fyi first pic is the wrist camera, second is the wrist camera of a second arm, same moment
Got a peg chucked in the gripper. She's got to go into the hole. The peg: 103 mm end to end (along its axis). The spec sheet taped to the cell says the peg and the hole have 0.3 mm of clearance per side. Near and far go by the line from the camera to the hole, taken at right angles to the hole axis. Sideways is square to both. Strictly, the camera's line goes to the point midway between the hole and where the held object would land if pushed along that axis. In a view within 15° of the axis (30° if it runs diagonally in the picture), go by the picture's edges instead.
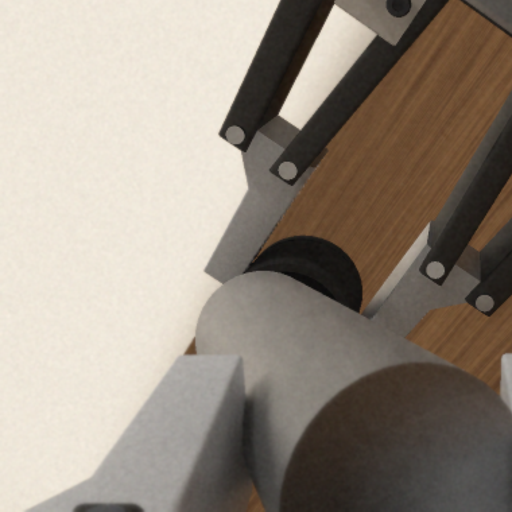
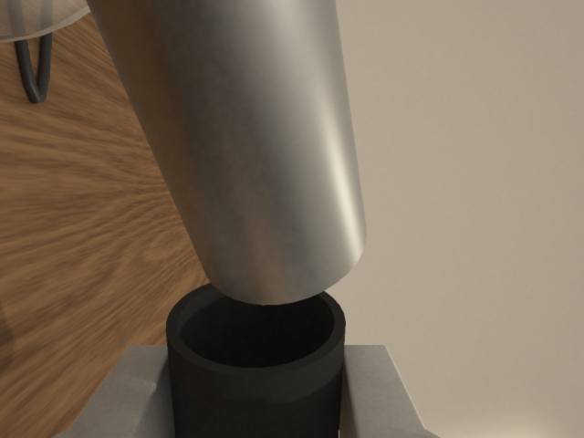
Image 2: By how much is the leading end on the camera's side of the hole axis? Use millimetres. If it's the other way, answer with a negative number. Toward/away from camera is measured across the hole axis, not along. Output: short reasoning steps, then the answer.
Image 2: leading end at (282, 238), hole at (256, 317)
Image 1: leading end at (260, 334), hole at (286, 328)
Let g be the gap along the axis, d the offset away from image 2's camera, and s the offset to the right in image 2
s ≈ 4.8 mm
In image 2 it looks 13.3 mm out along the axis: 0.83 g + 0.55 d - 0.01 s = 13.3
In image 1 it looks 3.5 mm out along the axis: 0.36 g + 0.93 d - 0.09 s = 3.5
Solving: g = 17.9 mm, d = -2.7 mm
Answer: 2.7

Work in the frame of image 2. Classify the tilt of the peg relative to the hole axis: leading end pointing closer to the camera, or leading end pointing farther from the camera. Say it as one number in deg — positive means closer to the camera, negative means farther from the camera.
-18

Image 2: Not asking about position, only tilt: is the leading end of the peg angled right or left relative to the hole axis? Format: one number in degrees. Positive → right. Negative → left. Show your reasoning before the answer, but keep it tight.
Leading end at (282, 238)
30 mm back along its center line: (239, 83)
If it were straight, that would be at (284, 58)
The difference has a component of 44.3 px left
At about 6.97 px/mm, that's 44.3 / 6.97 = 6.4 mm
Its tail end leans asin(6.4 / 30) = 12° that way, so its leading end points right
Answer: 12

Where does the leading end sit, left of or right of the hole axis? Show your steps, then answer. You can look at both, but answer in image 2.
Leading end at (282, 238), hole at (256, 317)
Gap along the axis ≈ 17.8 mm
Pushed straight in, it lands at (282, 325)
Its miss has a component of 25.5 px right
Scale that way ≈ 5.36 px/mm
Offset = 25.5 / 5.36 = 4.8 mm
Answer: Right
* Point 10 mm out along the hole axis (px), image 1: (279, 342)
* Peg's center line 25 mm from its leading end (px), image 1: (280, 355)
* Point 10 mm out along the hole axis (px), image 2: (255, 271)
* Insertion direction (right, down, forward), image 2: [-0.01, 0.92, 0.40]
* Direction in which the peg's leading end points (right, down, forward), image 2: [0.19, 0.73, 0.66]
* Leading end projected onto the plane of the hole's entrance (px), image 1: (274, 310)
